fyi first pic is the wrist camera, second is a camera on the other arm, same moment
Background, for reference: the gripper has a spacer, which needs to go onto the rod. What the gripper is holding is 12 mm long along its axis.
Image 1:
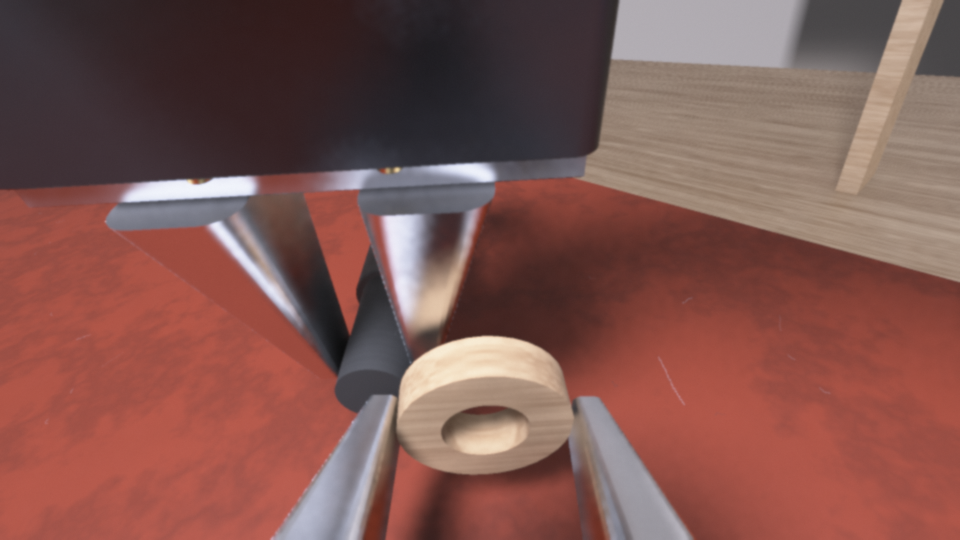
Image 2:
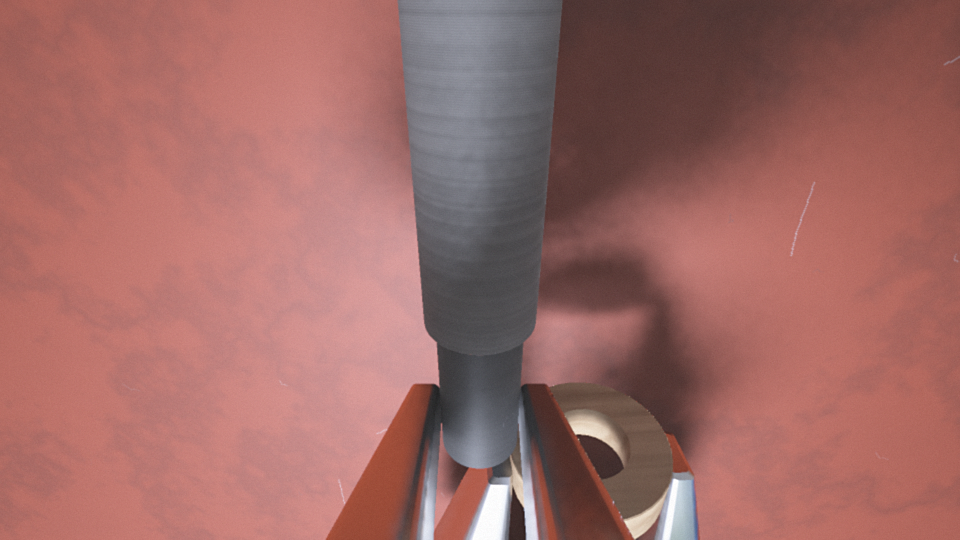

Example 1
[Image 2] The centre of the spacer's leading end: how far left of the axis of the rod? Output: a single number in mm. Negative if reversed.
-30
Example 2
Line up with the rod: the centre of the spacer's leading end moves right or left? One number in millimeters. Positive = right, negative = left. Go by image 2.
-30
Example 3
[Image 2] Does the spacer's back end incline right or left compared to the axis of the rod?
Right
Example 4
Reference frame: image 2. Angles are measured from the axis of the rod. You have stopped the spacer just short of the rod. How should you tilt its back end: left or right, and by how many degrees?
Left, 2.2°
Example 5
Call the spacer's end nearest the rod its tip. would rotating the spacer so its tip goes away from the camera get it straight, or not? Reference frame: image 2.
yes
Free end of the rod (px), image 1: (372, 394)
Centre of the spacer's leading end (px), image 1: (482, 391)
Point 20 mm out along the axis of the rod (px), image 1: (358, 463)
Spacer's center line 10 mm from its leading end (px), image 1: (485, 424)
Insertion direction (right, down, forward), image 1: [-0.02, -0.61, 0.79]
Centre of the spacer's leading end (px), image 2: (588, 441)
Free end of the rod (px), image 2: (479, 435)
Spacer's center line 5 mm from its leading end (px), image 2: (587, 452)
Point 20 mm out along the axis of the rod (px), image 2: (479, 479)
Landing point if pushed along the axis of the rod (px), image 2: (589, 438)
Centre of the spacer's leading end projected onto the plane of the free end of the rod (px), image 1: (482, 386)
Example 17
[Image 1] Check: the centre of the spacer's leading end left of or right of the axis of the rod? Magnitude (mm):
Right, 29 mm
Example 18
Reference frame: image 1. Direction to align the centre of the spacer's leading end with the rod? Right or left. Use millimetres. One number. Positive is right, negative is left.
-29
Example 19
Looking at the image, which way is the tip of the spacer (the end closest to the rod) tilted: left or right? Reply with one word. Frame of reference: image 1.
left
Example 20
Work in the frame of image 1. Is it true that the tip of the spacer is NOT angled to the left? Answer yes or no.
no
